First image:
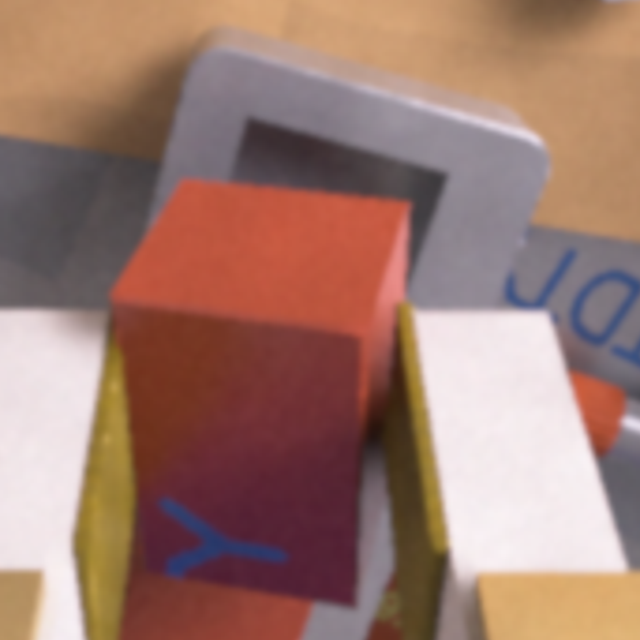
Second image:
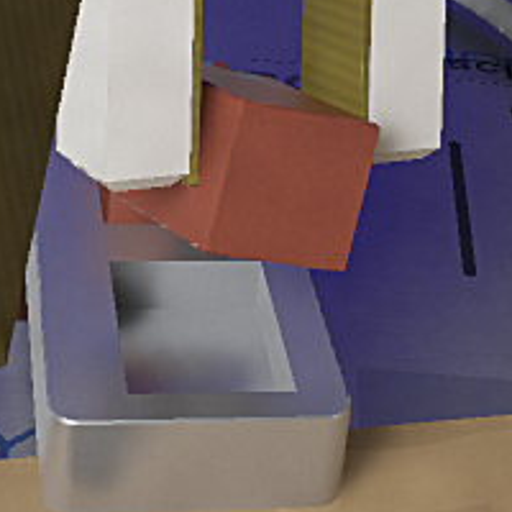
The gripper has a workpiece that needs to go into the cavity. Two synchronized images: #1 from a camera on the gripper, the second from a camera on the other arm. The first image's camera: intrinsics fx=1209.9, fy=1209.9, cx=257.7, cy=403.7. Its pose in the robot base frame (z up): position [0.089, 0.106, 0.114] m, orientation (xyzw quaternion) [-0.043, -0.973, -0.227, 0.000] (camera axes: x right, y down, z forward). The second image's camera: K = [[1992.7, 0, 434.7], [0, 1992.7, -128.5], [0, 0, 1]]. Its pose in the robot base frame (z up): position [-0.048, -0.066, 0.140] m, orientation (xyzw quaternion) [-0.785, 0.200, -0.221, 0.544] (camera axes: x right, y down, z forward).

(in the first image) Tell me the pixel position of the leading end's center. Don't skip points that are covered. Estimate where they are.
x=295, y=332
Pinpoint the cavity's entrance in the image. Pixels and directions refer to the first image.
x=302, y=290
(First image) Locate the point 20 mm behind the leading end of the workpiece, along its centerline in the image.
x=246, y=456
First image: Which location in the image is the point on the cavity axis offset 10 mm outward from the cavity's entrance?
x=307, y=322
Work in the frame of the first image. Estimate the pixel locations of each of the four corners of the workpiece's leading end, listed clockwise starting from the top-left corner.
x=188, y=180, x=405, y=203, x=389, y=466, x=206, y=438
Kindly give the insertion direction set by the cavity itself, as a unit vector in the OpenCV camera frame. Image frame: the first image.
[-0.02, -0.44, 0.90]
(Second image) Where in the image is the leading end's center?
x=221, y=231
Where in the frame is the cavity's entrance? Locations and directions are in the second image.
x=198, y=323
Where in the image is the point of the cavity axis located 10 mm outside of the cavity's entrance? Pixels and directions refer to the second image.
x=204, y=263
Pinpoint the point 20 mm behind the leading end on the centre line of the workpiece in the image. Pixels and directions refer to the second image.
x=256, y=97
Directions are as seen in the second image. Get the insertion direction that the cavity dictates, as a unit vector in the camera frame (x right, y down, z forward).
[-0.13, 0.94, 0.31]
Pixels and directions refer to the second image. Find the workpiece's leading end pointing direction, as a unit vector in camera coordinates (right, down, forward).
[-0.25, 0.97, -0.03]
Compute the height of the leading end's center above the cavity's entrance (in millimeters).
15.8 mm
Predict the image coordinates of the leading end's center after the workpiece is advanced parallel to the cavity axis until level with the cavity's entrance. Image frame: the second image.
x=211, y=325
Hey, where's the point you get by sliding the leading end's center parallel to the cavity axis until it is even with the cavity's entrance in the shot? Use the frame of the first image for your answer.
x=289, y=280
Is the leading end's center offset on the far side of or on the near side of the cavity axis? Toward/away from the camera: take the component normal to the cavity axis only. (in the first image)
near side
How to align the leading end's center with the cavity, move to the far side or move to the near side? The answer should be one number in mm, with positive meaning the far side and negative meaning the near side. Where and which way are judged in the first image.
1.5
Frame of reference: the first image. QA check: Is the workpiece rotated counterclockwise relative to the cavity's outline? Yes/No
Yes
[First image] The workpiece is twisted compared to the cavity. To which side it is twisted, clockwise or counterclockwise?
Counterclockwise
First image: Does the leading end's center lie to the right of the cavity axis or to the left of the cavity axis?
left
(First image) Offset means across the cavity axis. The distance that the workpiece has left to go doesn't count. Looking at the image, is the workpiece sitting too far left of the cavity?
Yes
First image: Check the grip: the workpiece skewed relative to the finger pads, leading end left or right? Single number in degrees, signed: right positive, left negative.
14.4
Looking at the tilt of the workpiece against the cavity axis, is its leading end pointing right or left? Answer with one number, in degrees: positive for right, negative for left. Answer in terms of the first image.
17.6
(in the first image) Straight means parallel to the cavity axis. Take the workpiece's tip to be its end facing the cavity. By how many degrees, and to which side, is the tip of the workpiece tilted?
17.6° to the right
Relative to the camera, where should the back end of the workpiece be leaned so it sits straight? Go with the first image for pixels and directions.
Toward the camera
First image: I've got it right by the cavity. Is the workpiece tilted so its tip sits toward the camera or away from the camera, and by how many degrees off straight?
Tip toward the camera, 11.3°
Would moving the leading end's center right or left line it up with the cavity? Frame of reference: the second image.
left
